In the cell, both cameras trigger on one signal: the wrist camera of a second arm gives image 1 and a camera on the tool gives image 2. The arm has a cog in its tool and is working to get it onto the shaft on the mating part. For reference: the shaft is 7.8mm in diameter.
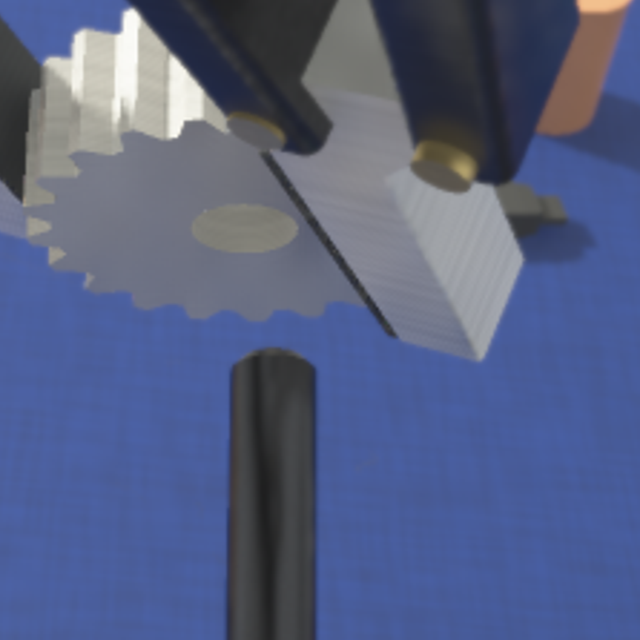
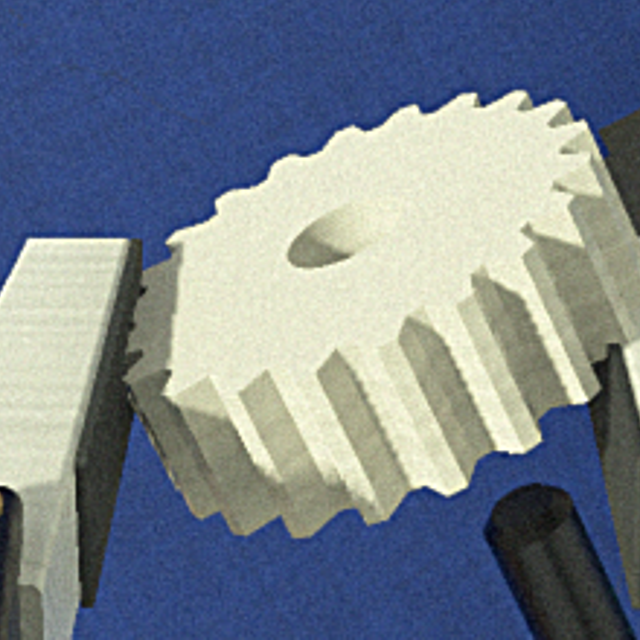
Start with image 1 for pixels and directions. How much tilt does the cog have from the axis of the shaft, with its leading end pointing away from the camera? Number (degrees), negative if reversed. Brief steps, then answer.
Leading end at (244, 229)
10 mm back along its center line: (245, 137)
If it were straight, that would be at (246, 137)
The difference has a component of 0.2 px toward the camera
At about 5.22 px/mm, that's 0.2 / 5.22 = 0.0 mm
Its tail end leans asin(0.0 / 10) = 0° that way
So: 0

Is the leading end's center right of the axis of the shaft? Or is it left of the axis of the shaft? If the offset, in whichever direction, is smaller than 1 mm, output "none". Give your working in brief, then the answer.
Leading end at (244, 229), shaft at (273, 359)
Gap along the axis ≈ 14.6 mm
Pushed straight on, it lands at (241, 371)
Its miss has a component of 31.6 px left
Scale that way ≈ 11.07 px/mm
Offset = 31.6 / 11.07 = 2.9 mm
So: left

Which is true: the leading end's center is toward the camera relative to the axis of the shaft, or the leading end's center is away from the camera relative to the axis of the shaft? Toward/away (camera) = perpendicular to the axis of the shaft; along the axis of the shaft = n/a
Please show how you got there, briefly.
Image 1: leading end at (244, 229), shaft at (273, 359)
Image 2: leading end at (408, 362), shaft at (522, 505)
Let g be the gap along the axis, d the offset away from image 1's camera, and s the offset to the right in image 1
s ≈ -2.9 mm
In image 1 it looks 12.2 mm out along the axis: 0.91 g - 0.4 d = 12.2
In image 2 it looks 13.6 mm out along the axis: 0.86 g + 0.51 d + 0.1 s = 13.6
Solving: g = 14.6 mm, d = 2.7 mm
So: away

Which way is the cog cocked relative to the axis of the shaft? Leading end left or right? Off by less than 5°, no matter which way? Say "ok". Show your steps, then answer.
Leading end at (244, 229)
10 mm back along its center line: (245, 137)
If it were straight, that would be at (246, 137)
The difference has a component of 0.5 px left
At about 10.39 px/mm, that's 0.5 / 10.39 = 0.0 mm
Its tail end leans asin(0.0 / 10) = 0° that way
So: ok
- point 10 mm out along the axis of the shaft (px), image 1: (274, 260)
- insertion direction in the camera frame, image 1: [-0.01, 0.89, -0.45]
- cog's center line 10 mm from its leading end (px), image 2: (357, 257)
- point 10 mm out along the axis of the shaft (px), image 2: (473, 403)
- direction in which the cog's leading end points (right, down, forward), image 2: [0.41, 0.88, 0.23]
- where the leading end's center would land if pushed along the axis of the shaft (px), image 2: (479, 510)
